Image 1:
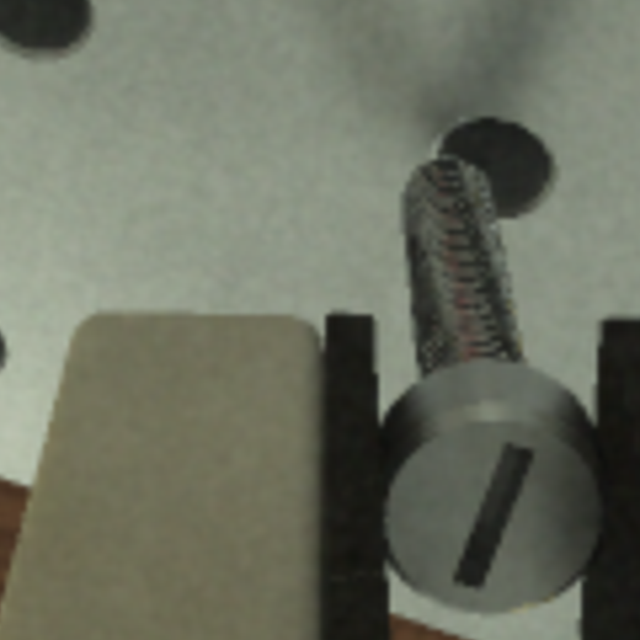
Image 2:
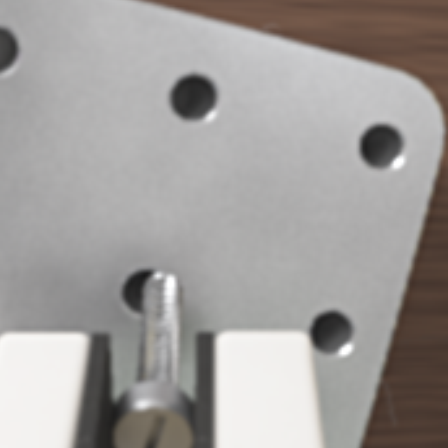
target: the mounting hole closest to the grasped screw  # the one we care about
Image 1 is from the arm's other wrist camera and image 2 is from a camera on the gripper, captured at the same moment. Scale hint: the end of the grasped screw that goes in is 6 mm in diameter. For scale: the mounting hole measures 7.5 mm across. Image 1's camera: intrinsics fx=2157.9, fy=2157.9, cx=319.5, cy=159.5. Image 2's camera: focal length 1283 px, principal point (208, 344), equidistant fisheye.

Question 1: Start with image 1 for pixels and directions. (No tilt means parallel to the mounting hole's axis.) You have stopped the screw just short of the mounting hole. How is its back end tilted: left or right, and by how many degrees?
Right, 8°

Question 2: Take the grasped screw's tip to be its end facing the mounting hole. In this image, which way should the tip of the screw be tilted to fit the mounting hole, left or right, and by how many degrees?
Right, 8 degrees

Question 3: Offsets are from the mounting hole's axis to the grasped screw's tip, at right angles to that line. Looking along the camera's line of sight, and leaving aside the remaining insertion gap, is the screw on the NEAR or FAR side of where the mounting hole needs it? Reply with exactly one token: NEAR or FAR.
FAR

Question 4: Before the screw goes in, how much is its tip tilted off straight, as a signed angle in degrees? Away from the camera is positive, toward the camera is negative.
+18°

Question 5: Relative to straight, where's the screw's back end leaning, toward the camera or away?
It's leaning toward the camera.

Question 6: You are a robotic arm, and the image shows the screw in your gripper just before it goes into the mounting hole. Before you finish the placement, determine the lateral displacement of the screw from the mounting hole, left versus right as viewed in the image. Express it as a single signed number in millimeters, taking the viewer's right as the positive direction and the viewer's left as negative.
-2.5 mm
